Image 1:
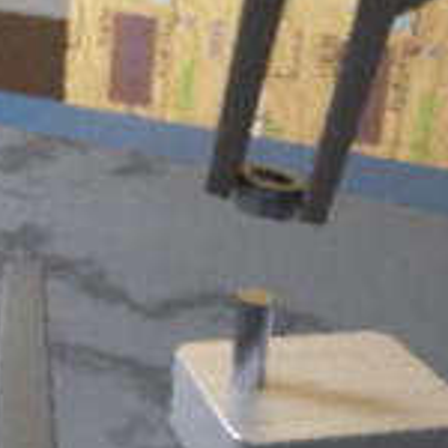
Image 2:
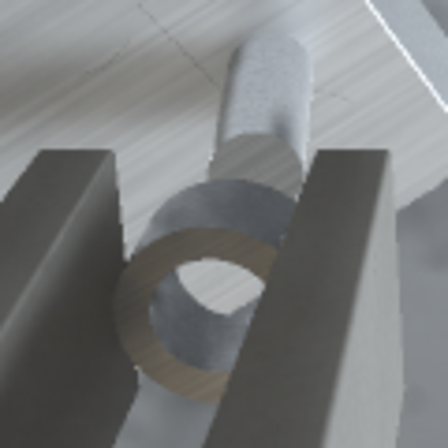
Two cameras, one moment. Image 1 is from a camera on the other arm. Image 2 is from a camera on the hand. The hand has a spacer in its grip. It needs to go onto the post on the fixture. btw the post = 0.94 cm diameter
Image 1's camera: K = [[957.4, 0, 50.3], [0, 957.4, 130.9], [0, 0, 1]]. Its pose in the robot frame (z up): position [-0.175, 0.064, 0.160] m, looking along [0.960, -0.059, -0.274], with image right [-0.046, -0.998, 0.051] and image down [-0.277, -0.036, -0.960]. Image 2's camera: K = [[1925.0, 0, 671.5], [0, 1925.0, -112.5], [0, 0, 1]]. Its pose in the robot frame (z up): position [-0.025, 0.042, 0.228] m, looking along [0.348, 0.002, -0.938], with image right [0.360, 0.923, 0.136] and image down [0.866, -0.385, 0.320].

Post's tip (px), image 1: (256, 296)
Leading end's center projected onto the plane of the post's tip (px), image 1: (252, 304)
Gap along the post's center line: 26.4 mm
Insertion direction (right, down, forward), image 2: [-0.14, -0.32, 0.94]
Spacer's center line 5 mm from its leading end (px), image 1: (269, 189)
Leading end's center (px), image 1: (264, 207)
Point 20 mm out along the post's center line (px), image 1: (265, 225)
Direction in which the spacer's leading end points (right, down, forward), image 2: [0.00, -0.32, 0.95]
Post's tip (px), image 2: (255, 174)
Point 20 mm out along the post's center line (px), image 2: (240, 277)
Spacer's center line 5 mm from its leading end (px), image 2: (223, 293)

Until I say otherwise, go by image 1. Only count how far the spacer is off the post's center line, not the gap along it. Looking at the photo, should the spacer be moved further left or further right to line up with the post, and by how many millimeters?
Further right, 0.8 mm

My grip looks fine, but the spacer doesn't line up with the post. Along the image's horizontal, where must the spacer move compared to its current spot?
To the right of it.
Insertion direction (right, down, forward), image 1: [-0.05, 0.96, 0.27]
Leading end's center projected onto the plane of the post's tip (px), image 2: (257, 128)

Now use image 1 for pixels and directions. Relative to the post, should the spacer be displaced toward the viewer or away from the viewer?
Away from the viewer

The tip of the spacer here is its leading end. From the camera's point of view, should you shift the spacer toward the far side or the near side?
The far side
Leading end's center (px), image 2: (236, 263)
